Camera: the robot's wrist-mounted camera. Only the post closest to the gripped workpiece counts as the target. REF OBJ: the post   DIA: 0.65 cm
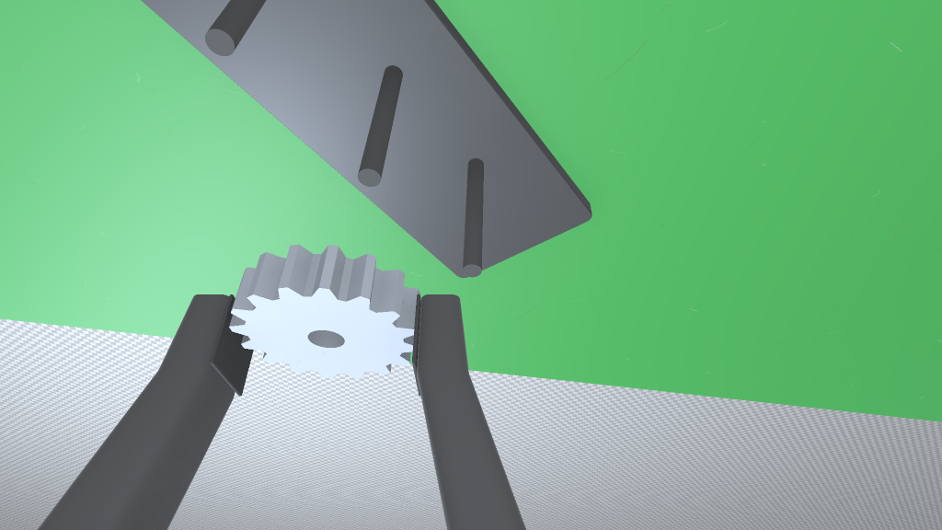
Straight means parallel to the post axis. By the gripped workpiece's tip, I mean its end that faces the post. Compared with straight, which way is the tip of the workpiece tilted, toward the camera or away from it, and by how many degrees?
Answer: Toward the camera, 5°

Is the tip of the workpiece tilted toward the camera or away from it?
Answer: toward

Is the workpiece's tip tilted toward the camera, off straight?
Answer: Yes.

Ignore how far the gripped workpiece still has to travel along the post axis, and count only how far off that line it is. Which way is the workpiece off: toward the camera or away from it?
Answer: Toward the camera, 2 mm.

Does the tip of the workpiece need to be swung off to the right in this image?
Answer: Yes.

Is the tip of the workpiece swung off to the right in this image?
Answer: No.

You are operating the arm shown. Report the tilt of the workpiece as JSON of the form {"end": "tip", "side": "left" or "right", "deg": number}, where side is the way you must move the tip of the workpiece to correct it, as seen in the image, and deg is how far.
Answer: {"end": "tip", "side": "right", "deg": 2}

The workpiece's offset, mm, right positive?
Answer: -1 mm

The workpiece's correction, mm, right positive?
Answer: 1 mm
